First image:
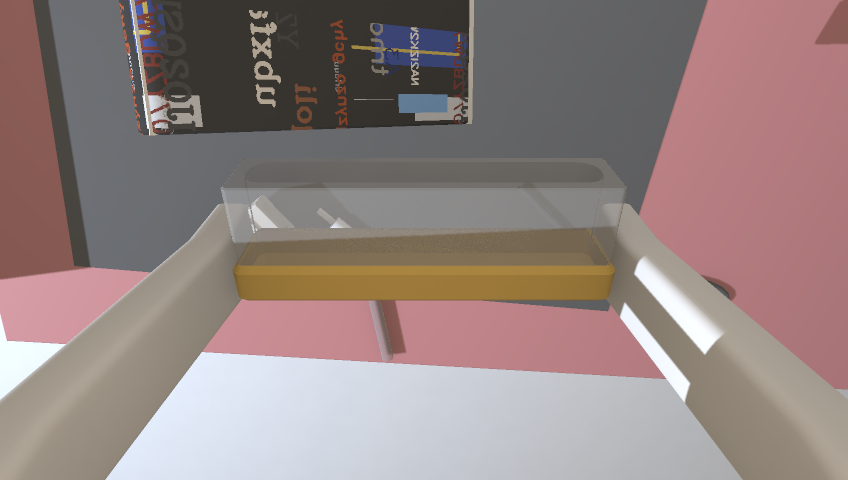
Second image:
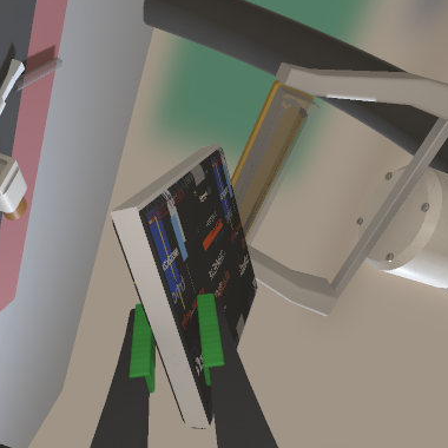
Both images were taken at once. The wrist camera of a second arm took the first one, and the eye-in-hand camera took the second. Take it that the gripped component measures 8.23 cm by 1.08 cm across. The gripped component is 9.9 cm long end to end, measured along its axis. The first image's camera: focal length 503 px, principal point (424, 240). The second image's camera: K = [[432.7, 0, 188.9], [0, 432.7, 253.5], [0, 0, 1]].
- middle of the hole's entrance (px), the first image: (423, 171)
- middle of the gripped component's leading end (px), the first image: (333, 127)
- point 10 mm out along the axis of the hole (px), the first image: (423, 130)
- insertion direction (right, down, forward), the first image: [0.00, 0.86, 0.52]
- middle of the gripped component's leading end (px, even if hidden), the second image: (231, 224)
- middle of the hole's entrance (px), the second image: (261, 186)
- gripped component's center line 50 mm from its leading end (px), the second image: (205, 265)
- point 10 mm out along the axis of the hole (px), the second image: (264, 193)
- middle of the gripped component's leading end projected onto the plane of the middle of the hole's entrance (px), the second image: (230, 217)
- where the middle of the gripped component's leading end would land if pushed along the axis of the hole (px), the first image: (336, 159)

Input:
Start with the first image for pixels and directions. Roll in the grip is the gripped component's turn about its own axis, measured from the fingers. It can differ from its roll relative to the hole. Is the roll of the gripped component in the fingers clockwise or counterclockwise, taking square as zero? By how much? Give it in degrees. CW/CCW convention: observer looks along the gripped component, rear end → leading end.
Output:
counterclockwise, 8 degrees

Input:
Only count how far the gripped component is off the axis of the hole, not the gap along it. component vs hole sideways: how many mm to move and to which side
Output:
21 mm, right

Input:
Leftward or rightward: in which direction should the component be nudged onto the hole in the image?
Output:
Rightward

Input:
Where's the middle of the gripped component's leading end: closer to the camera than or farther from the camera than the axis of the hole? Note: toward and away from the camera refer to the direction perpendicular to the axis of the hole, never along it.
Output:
farther

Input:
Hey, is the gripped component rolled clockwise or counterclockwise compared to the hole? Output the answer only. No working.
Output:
counterclockwise

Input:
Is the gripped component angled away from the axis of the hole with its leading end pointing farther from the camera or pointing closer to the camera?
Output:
closer

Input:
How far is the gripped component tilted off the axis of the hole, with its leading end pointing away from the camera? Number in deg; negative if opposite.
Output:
-16
